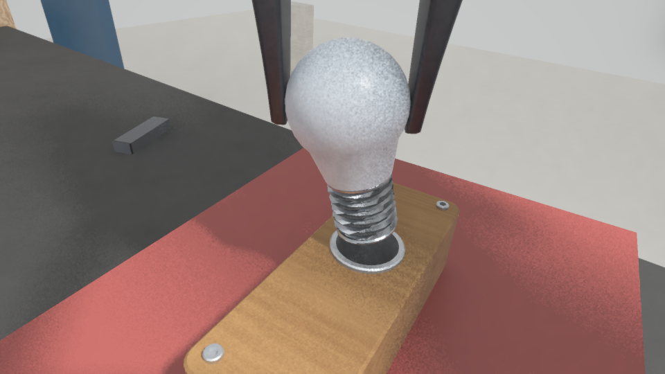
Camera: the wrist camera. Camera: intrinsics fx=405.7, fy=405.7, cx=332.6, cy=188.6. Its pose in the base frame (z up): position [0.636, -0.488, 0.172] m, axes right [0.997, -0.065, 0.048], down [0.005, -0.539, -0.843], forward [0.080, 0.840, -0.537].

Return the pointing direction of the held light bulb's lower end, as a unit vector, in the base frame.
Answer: [0.21, -0.02, -0.98]
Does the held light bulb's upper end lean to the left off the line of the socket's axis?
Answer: Yes
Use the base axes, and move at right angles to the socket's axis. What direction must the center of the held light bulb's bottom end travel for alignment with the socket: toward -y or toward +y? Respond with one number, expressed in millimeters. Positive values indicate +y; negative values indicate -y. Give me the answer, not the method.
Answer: 0
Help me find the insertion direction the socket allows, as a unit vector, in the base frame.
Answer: [0.00, 0.00, -1.00]
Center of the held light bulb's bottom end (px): [366, 226]
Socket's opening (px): [367, 243]
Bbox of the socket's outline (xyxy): [336, 224, 399, 265]
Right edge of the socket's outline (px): [399, 247]
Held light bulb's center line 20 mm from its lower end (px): [356, 161]
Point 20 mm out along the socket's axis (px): [374, 181]
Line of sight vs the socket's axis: 50°
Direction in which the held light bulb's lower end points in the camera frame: [0.17, 0.84, 0.52]
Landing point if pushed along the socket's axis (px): [364, 242]
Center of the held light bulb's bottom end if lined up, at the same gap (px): [369, 226]
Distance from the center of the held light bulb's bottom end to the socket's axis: 1 mm
